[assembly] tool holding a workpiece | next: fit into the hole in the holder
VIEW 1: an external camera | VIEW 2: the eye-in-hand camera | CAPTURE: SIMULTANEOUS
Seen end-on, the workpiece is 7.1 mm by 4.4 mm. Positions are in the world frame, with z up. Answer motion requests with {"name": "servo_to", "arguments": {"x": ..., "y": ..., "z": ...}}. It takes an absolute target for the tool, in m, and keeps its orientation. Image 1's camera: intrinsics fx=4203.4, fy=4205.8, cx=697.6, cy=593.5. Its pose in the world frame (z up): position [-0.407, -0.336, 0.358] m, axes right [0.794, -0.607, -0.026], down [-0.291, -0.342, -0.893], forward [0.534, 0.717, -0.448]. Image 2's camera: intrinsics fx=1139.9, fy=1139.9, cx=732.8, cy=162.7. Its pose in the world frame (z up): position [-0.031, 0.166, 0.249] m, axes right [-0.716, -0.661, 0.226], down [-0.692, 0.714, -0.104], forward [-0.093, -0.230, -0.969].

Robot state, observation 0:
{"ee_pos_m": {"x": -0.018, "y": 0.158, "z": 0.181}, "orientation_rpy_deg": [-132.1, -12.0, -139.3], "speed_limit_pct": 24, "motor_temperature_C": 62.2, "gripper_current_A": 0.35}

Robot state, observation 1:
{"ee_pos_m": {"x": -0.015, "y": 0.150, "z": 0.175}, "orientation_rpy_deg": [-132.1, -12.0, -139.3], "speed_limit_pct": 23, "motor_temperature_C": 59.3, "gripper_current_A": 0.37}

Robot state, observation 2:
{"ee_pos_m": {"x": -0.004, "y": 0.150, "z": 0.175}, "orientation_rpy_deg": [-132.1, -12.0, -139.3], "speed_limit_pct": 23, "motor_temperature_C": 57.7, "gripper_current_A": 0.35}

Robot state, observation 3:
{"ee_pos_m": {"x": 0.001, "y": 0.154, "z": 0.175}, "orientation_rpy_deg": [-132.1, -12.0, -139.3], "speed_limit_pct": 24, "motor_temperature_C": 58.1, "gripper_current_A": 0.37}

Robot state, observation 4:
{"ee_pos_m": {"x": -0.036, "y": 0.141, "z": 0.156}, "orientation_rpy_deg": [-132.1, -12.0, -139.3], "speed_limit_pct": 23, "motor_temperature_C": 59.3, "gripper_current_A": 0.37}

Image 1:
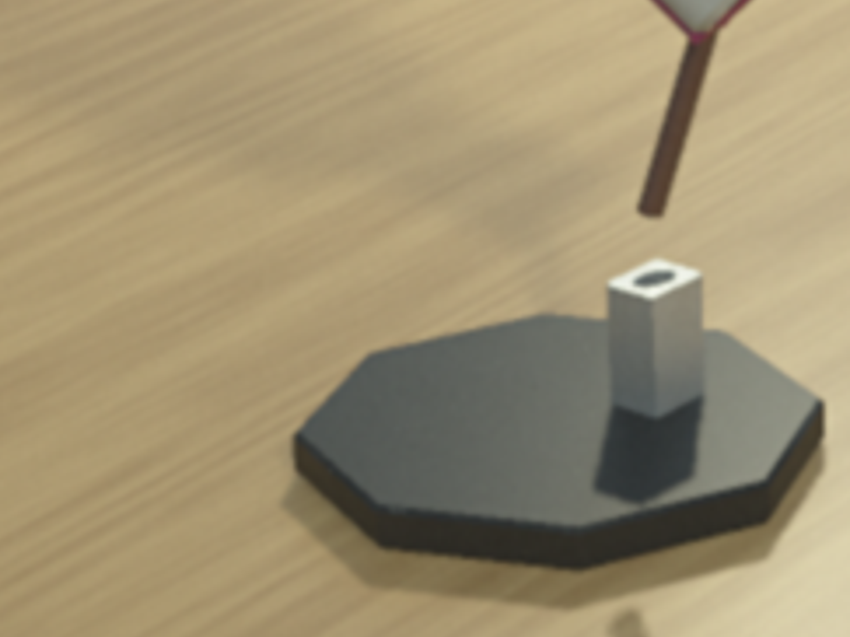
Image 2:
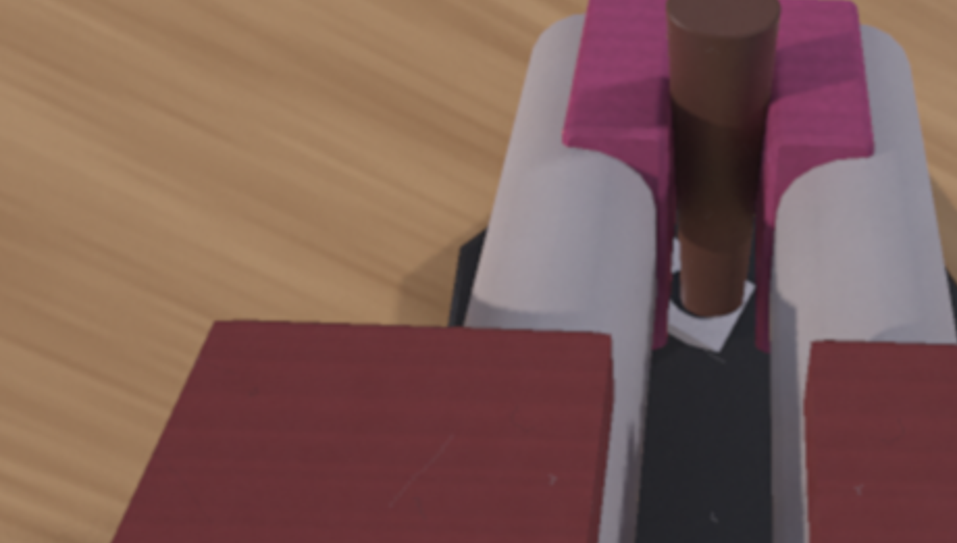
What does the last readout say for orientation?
[-132.1, -12.0, -139.3]

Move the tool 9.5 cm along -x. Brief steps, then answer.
Now at {"x": -0.036, "y": 0.141, "z": 0.156}
Move by {"x": -0.095, "y": 0.000, "z": 0.000}
x: -0.036 - 0.095 = -0.131
y: 0.141 + 0.000 = 0.141
z: 0.156 + 0.000 = 0.156
Answer: {"name": "servo_to", "arguments": {"x": -0.131, "y": 0.141, "z": 0.156}}

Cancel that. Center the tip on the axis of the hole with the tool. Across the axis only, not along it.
{"name": "servo_to", "arguments": {"x": -0.036, "y": 0.141, "z": 0.156}}
